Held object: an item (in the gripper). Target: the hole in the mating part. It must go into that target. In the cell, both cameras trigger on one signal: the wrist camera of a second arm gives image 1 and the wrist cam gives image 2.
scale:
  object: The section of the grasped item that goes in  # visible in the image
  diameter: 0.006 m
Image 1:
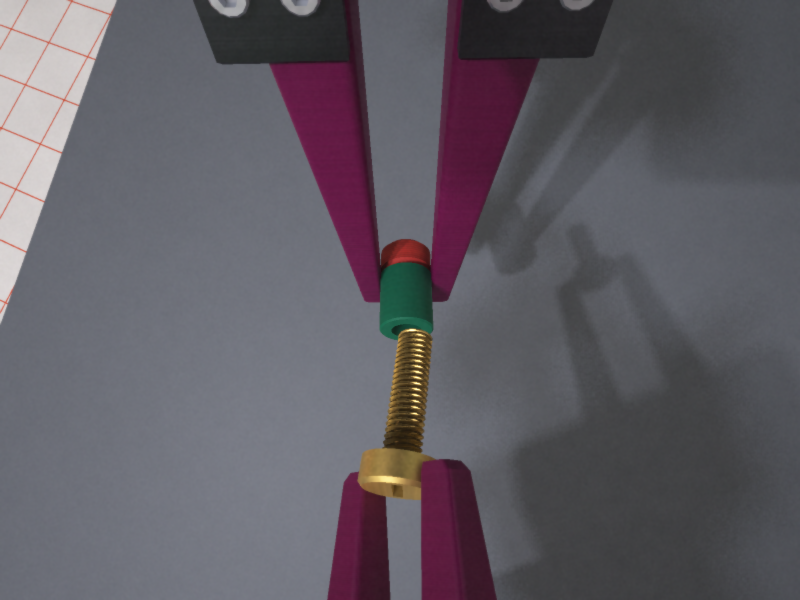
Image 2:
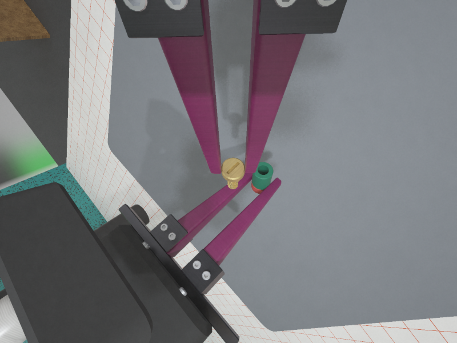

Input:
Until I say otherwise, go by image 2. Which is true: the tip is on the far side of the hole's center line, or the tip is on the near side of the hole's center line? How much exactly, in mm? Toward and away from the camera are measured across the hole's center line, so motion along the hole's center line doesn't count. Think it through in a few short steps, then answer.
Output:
Image 2: tip at (232, 184), hole at (263, 170)
Image 1: tip at (415, 336), hole at (406, 330)
Let g be the gap along the axis, d the offset away from image 2's camera, and s the offset to the right in image 2
s ≈ -17.5 mm
In image 2 it looks -11.3 mm out along the axis: 0.52 g + 0.85 d + 0.09 s = -11.3
In image 1 it looks 1.1 mm out along the axis: 0.91 g + 0.34 d + 0.26 s = 1.1
Solving: g = 13.6 mm, d = -19.8 mm
Answer: Near side, 19.8 mm
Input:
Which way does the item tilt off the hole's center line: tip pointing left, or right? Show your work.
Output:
Tip at (232, 184)
20 mm back along its center line: (233, 171)
If it were straight, that would be at (232, 165)
The difference has a component of 1.4 px right
At about 2.01 px/mm, that's 1.4 / 2.01 = 0.7 mm
Its back end leans asin(0.7 / 20) = 2° that way, so its tip points left
Answer: Left
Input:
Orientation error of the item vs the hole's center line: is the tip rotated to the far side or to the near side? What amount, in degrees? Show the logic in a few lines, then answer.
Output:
Tip at (232, 184)
20 mm back along its center line: (233, 171)
If it were straight, that would be at (232, 165)
The difference has a component of 5.4 px to the near side
At about 1.73 px/mm, that's 5.4 / 1.73 = 3.1 mm
Its back end leans asin(3.1 / 20) = 9° that way, so its tip points to the far side
Answer: Far side, 9°
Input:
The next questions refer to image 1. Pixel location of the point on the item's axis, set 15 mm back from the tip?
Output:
(405, 422)
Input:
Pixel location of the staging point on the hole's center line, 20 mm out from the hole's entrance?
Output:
(407, 413)
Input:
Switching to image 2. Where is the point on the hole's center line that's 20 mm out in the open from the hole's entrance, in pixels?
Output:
(266, 152)
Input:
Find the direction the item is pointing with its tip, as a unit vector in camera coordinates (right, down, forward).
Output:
[0.01, 0.37, 0.93]
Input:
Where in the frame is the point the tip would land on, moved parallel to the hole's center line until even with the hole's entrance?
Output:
(233, 194)
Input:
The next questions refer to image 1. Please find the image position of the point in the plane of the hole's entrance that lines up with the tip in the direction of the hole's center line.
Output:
(414, 270)
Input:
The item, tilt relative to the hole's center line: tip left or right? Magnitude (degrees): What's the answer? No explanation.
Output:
Right, 7°
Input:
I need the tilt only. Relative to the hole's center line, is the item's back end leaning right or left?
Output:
Left
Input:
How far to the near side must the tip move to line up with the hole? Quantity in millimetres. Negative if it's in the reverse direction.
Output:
-26.4
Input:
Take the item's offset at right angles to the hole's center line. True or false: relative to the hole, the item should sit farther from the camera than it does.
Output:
True
